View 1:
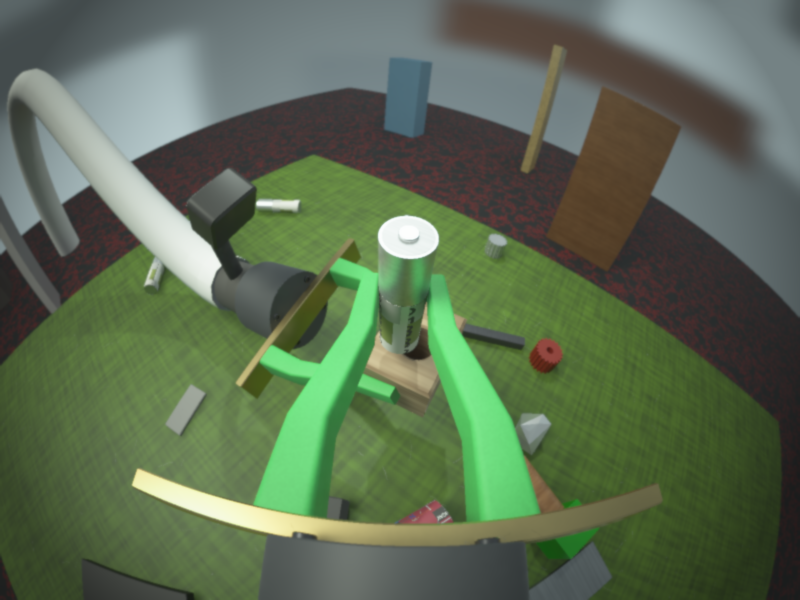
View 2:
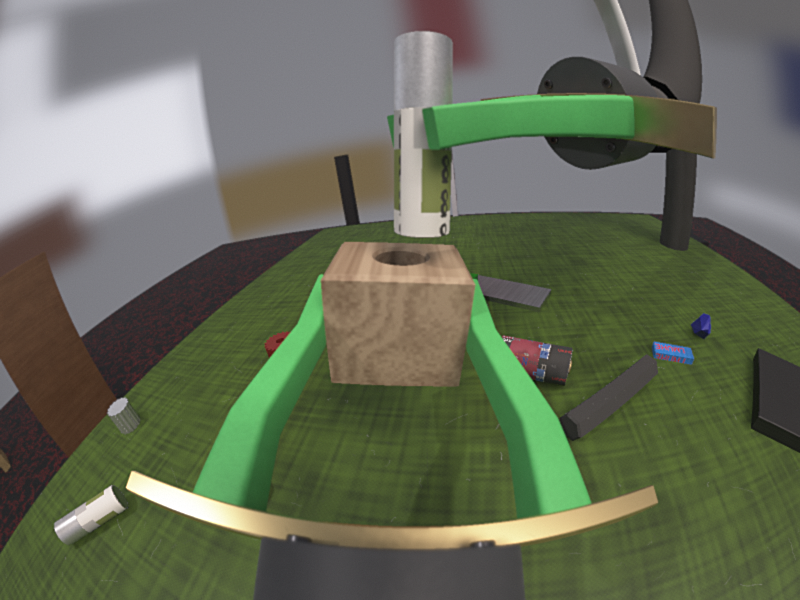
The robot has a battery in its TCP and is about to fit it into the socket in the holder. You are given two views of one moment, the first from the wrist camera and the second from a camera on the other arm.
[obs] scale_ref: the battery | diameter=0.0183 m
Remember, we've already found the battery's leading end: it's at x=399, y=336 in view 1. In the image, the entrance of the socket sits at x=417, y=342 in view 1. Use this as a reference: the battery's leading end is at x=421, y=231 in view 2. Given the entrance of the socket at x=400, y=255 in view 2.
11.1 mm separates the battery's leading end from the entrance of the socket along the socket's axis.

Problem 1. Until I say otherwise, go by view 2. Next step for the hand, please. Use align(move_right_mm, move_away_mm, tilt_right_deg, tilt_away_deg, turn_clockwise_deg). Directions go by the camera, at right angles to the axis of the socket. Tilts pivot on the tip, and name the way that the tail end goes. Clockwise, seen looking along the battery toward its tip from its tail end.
align(-6.9, 7.0, 2, -2, 0)
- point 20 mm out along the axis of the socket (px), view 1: x=420, y=322
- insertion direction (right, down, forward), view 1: [-0.01, 0.55, 0.83]
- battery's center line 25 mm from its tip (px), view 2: x=422, y=156
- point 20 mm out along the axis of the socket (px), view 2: x=402, y=201
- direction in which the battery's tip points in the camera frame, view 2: [0.00, 0.91, 0.42]
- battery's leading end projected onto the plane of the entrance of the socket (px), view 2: x=419, y=262
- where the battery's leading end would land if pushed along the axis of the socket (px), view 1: x=398, y=346
